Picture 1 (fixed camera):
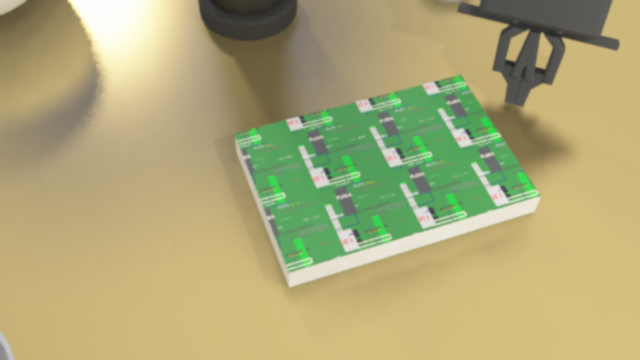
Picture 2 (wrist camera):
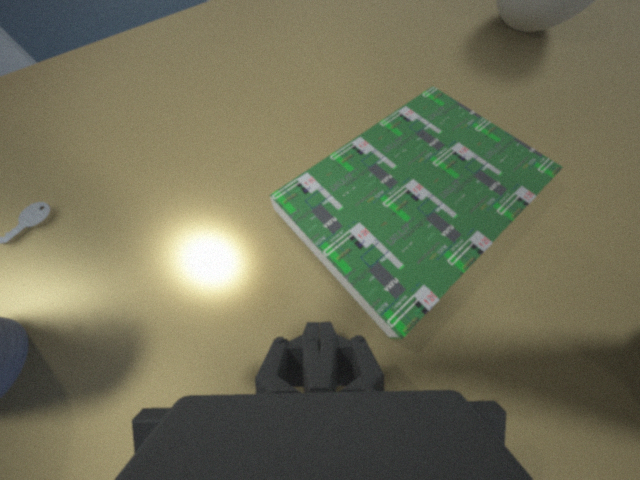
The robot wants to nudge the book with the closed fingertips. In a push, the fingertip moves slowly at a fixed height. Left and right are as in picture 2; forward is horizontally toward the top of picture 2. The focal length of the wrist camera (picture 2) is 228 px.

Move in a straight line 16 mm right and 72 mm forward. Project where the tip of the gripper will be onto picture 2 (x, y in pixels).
(340, 233)

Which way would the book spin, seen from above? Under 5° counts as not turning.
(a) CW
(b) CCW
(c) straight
a
